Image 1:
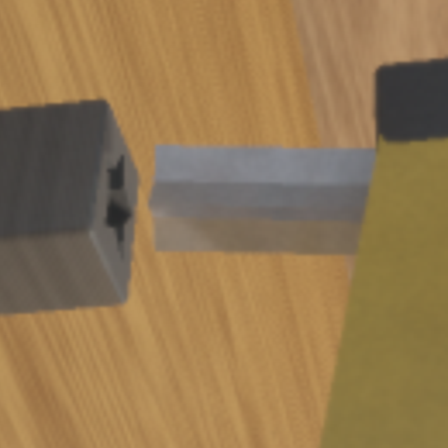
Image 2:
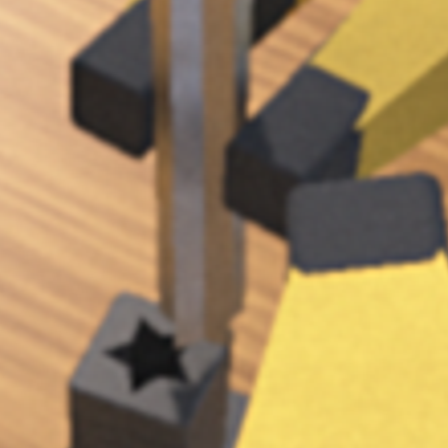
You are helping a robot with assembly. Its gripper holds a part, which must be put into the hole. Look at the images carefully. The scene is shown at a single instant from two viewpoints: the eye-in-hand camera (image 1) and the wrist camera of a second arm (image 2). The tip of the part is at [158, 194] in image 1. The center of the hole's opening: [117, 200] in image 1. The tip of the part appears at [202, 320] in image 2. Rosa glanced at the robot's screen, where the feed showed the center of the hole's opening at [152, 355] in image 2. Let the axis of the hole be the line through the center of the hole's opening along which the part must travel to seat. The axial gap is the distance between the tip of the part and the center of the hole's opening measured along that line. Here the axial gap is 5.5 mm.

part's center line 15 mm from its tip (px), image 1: [311, 198]
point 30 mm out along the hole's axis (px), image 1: [411, 173]
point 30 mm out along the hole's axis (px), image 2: [157, 180]
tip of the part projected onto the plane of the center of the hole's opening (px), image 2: [200, 350]
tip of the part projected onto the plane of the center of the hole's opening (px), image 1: [103, 200]
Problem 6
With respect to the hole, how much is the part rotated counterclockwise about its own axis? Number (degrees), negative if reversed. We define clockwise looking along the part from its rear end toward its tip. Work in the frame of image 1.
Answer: -13
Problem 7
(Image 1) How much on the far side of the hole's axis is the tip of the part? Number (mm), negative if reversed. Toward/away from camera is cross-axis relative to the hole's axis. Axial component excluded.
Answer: -5.6
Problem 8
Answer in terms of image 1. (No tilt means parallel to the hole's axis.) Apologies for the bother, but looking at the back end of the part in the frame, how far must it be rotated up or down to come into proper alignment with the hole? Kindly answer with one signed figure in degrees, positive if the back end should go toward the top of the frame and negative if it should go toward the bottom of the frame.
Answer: +6°
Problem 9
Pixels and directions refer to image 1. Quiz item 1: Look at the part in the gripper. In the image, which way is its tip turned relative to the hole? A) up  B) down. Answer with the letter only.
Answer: A
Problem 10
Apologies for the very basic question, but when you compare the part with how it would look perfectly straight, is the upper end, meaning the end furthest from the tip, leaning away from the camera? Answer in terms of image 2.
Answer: Yes
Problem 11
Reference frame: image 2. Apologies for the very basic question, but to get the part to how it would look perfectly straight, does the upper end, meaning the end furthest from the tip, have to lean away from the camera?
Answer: No
